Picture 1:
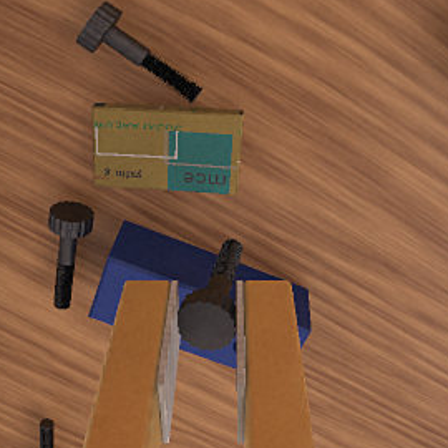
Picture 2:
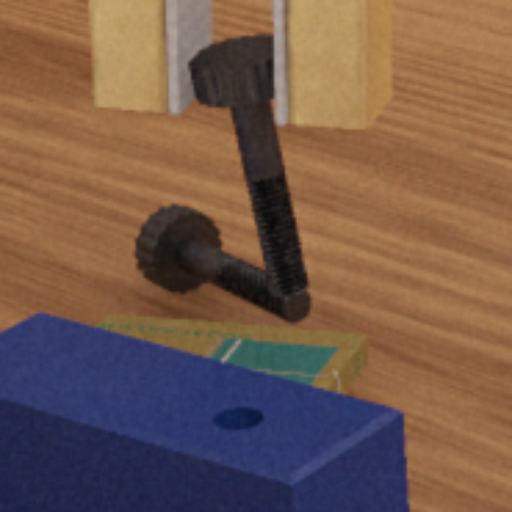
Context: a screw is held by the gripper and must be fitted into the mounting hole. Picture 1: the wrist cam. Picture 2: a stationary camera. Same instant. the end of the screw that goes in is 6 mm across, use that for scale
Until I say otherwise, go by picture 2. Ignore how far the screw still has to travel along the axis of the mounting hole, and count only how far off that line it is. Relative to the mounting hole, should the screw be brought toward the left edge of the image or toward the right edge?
It should be brought toward the left edge.
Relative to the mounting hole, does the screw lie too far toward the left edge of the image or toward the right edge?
It lies too far toward the right edge.
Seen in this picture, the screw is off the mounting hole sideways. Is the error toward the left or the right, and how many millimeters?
Toward the right, 8.5 mm
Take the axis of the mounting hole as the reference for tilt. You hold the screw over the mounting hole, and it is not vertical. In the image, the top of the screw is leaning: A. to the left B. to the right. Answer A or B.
A
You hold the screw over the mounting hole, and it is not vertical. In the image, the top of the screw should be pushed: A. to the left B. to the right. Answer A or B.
B
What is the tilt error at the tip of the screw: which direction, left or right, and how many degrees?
Right, 7°
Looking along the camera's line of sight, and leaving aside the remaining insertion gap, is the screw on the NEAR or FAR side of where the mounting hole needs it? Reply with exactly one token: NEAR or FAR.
FAR
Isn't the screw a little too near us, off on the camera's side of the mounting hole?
No
